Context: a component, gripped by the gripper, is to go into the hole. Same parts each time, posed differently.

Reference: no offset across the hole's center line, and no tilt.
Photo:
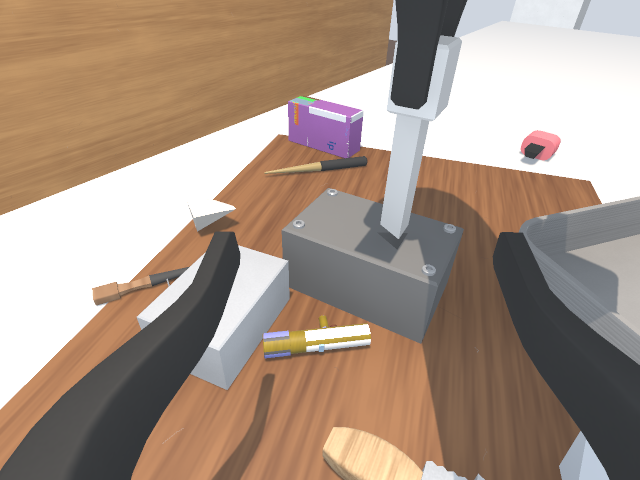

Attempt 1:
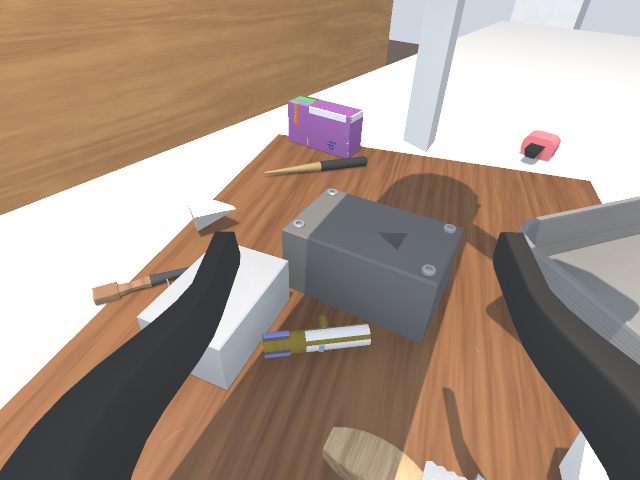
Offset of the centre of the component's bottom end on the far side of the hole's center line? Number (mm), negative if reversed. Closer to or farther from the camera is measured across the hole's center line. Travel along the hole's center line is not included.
4.1
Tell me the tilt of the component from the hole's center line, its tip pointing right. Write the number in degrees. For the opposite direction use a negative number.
0
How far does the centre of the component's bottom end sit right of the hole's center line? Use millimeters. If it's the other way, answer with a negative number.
3.6
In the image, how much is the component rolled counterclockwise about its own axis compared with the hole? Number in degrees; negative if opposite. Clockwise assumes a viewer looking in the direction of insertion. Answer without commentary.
2
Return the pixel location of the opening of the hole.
(394, 238)

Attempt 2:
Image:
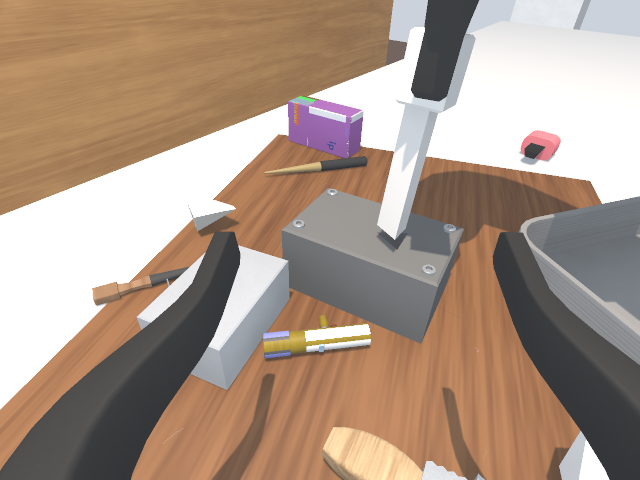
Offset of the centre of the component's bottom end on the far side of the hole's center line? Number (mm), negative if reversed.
-5.1
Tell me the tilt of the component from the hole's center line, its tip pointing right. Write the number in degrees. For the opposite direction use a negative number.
-4
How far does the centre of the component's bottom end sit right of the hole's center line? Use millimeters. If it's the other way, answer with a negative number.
-1.2
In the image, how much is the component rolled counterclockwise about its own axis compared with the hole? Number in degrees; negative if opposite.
-3
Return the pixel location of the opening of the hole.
(394, 238)

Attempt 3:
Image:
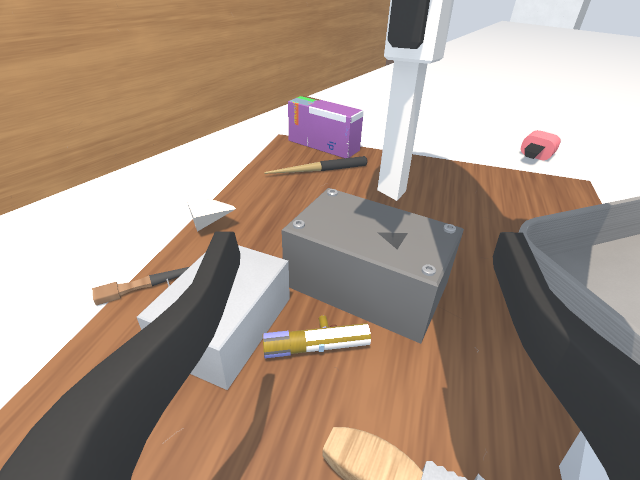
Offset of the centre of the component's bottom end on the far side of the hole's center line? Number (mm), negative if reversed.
4.8
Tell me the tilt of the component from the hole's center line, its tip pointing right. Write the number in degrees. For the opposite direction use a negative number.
1
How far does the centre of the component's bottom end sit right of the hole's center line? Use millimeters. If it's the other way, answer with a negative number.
-3.4
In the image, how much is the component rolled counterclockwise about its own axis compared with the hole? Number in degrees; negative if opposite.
1
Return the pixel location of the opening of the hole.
(394, 238)

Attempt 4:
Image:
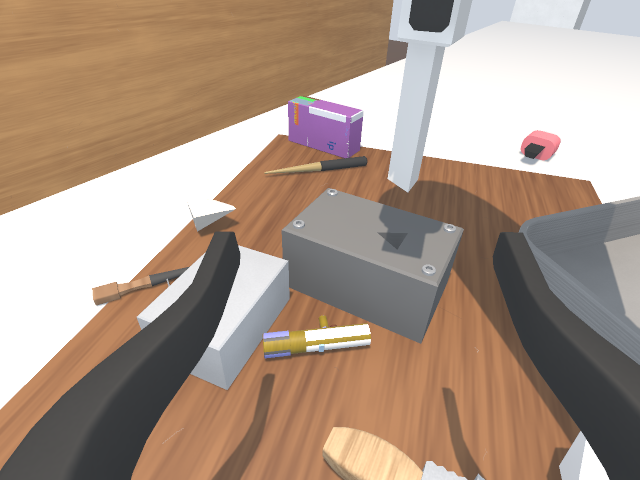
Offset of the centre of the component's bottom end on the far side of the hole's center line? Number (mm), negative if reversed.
0.1
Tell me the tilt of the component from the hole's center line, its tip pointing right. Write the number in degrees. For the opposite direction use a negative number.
0
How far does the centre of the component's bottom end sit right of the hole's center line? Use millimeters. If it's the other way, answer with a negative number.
0.2
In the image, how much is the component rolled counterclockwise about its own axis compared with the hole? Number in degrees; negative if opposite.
0
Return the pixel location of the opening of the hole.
(394, 238)

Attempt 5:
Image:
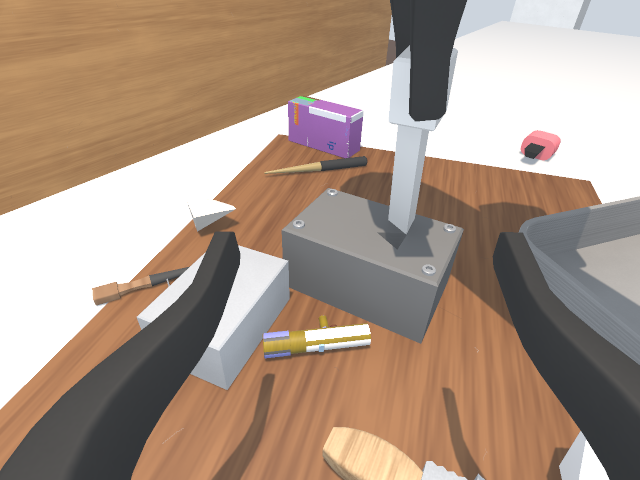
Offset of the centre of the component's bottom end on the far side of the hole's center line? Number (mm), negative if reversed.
10.7
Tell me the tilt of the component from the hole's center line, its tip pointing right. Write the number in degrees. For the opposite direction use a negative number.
2
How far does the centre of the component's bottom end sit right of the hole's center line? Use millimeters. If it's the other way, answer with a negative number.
2.7
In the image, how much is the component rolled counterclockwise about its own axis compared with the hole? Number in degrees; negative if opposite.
2
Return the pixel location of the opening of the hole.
(394, 238)

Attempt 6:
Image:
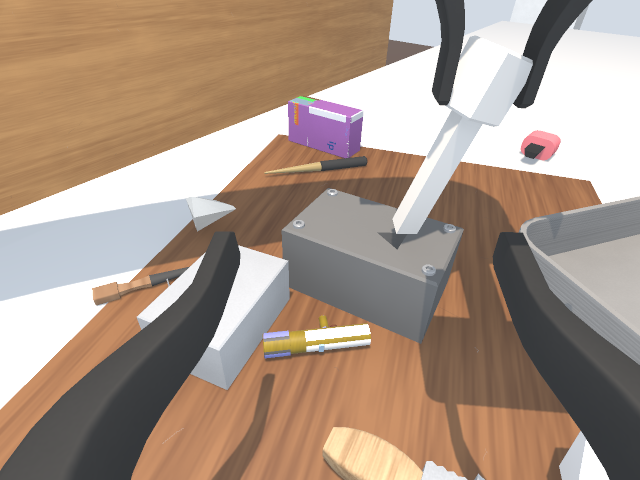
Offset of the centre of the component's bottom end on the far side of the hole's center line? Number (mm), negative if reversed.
-0.6
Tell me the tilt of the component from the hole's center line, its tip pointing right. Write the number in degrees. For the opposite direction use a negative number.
-17
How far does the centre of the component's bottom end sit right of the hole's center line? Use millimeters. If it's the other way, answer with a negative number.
2.5
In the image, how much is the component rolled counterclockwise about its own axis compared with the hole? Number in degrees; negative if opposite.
-33
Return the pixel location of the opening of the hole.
(394, 238)

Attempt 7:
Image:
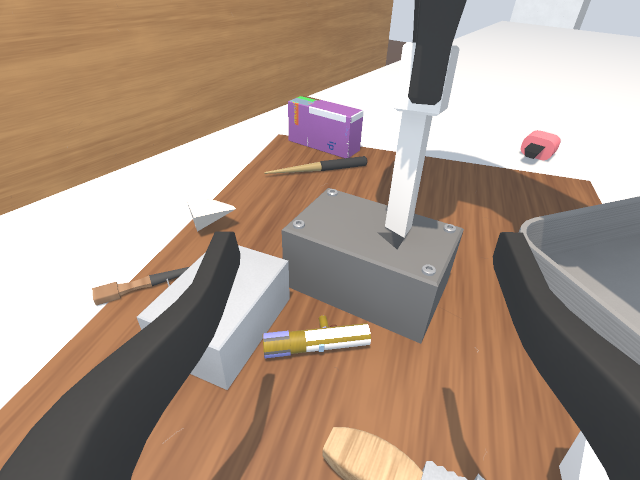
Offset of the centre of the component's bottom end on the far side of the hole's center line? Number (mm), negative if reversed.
4.8
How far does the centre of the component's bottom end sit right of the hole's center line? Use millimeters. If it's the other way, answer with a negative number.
2.0
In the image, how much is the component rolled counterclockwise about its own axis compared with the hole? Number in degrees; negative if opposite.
2
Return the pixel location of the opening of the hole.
(394, 238)
